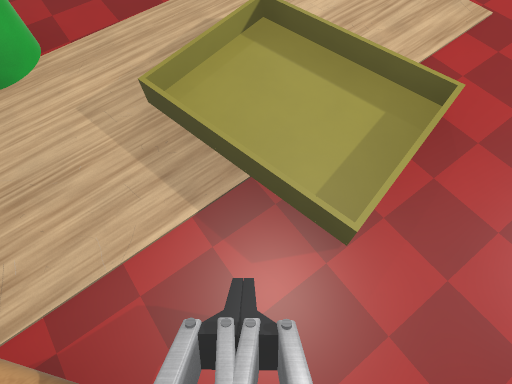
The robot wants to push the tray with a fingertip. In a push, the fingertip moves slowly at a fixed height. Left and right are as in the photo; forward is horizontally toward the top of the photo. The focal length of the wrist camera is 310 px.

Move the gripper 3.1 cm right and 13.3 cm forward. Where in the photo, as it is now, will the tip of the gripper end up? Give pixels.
(289, 106)

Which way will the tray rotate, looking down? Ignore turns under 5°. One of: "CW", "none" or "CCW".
none

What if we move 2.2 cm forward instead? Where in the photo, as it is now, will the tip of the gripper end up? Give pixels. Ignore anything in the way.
(244, 254)
